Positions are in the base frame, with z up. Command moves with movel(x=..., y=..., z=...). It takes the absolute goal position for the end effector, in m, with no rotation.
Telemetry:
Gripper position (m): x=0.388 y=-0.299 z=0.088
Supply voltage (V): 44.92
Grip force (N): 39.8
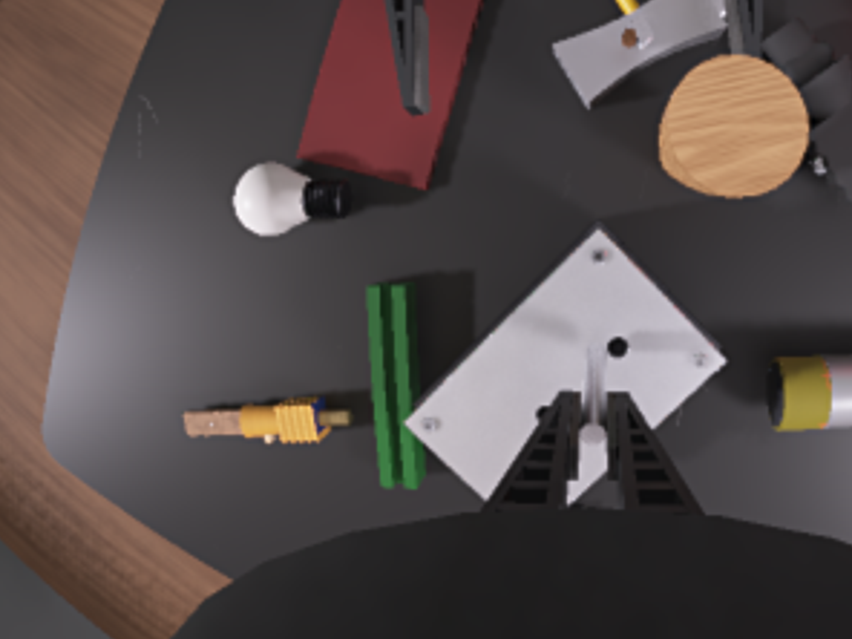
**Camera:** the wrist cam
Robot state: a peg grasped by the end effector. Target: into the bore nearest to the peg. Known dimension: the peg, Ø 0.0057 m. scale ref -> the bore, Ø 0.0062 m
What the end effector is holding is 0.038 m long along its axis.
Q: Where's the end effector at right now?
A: x=0.388 y=-0.299 z=0.088
